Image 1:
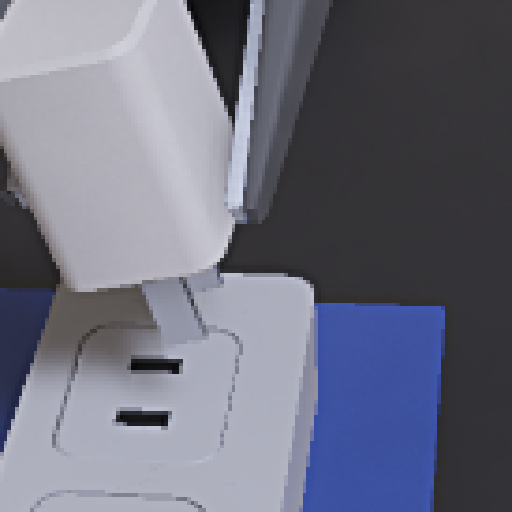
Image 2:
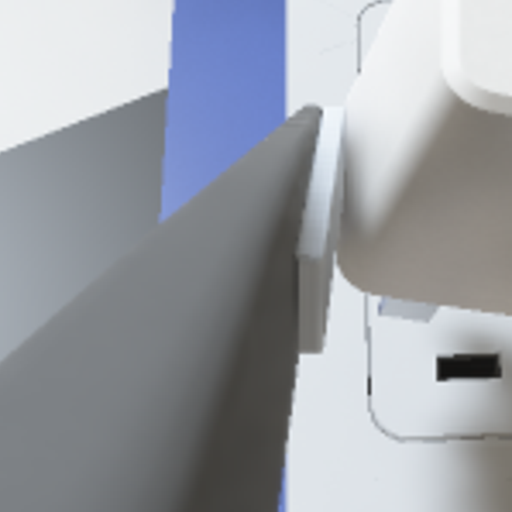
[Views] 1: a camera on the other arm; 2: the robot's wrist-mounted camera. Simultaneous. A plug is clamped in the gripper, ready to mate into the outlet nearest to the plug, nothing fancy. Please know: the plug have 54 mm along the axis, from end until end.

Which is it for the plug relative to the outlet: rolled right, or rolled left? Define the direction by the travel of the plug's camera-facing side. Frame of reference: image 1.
Left
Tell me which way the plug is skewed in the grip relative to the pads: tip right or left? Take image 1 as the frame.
Right
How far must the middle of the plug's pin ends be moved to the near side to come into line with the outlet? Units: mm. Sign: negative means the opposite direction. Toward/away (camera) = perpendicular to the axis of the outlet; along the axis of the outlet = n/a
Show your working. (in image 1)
Image 1: tip at (196, 315), outlet at (149, 390)
Image 2: tip at (403, 268), outlet at (465, 322)
Let g be the gap along the axis, d the offset away from image 1's camera, and s the offset to the right in image 1
s ≈ 8.2 mm
In image 1 it looks 10.6 mm out along the axis: 0.76 g + 0.65 d - 0.01 s = 10.6
In image 2 it looks 5.7 mm out along the axis: 0.44 g - 0.83 d - 0.33 s = 5.7
Solving: g = 15.6 mm, d = -1.8 mm
Answer: -1.8
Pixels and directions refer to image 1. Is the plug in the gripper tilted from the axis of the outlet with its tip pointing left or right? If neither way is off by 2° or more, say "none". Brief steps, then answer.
Tip at (196, 315)
50 mm back along its center line: (79, 37)
If it were straight, that would be at (176, 30)
The difference has a component of 97.3 px left
At about 7.19 px/mm, that's 97.3 / 7.19 = 13.5 mm
Its tail end leans asin(13.5 / 50) = 16° that way, so its tip points right
Answer: Right
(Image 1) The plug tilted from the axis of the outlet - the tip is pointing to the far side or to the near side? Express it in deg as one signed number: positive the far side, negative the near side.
-4
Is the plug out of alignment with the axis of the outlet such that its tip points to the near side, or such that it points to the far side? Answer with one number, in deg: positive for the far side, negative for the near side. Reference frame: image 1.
-4
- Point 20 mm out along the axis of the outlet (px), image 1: (140, 289)
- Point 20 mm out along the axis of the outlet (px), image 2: (473, 248)
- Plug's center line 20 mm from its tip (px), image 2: (456, 185)
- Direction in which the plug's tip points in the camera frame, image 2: [-0.33, 0.53, 0.78]
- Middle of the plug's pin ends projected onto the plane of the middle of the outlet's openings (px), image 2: (401, 324)
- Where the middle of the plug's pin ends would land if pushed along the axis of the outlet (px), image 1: (202, 393)
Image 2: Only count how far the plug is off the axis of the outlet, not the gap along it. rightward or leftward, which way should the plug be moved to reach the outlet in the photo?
rightward
